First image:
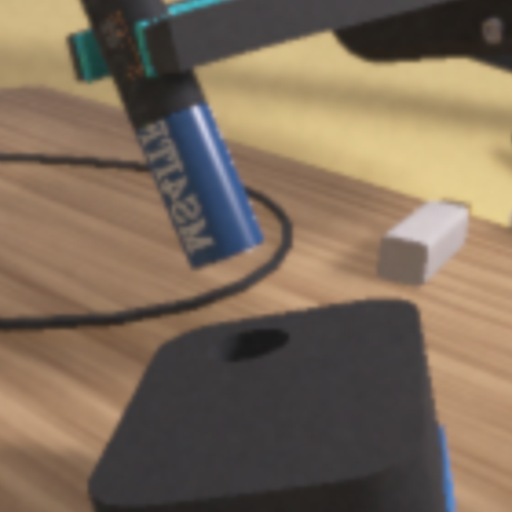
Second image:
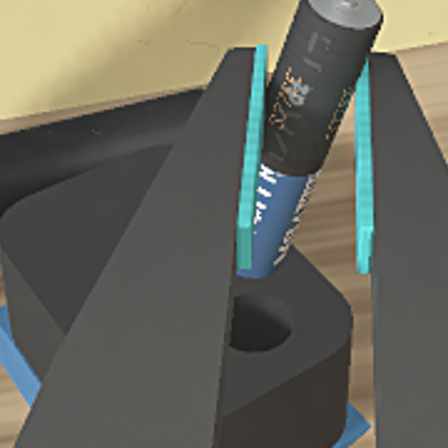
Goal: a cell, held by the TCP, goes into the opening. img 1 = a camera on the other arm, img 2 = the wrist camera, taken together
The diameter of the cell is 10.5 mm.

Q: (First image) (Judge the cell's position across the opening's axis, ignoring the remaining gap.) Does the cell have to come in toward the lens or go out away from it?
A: out
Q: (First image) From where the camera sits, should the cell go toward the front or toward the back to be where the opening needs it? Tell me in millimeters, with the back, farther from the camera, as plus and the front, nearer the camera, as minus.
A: +1.6 mm
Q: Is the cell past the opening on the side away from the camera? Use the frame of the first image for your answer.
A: No
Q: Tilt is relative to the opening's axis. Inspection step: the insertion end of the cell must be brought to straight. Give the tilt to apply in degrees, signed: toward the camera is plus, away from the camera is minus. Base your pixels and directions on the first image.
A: -13°
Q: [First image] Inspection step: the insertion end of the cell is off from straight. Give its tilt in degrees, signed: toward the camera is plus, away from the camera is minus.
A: 13°
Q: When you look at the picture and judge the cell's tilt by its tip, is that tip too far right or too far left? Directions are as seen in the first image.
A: The tip is too far right.
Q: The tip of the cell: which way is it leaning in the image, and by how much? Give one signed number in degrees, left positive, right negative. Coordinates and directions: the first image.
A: -10°
